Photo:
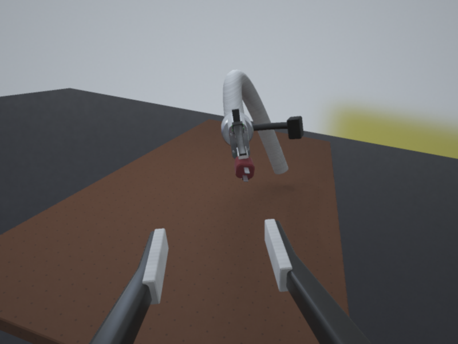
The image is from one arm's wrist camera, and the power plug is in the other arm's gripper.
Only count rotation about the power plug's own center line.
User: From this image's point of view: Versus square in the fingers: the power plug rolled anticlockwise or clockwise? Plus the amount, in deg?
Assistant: 15° clockwise
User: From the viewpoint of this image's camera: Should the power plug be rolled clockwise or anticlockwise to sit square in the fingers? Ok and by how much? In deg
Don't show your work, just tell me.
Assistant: 15° anticlockwise
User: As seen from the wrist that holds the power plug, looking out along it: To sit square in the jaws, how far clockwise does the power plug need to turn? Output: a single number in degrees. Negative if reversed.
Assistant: +15
